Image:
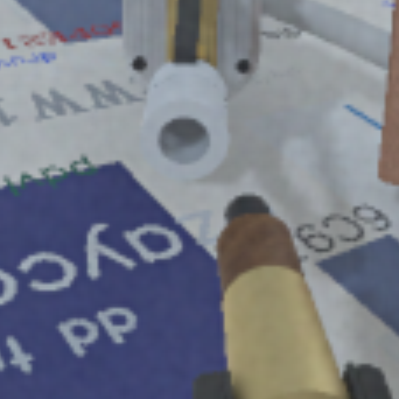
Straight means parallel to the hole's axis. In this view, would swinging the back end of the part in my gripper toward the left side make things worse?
No
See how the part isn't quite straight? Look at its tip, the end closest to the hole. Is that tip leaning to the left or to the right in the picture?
Left
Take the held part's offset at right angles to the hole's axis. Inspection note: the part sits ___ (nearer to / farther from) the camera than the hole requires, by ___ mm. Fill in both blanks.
Farther from, 14 mm
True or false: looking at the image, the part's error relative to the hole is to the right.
True
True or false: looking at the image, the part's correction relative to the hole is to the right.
False
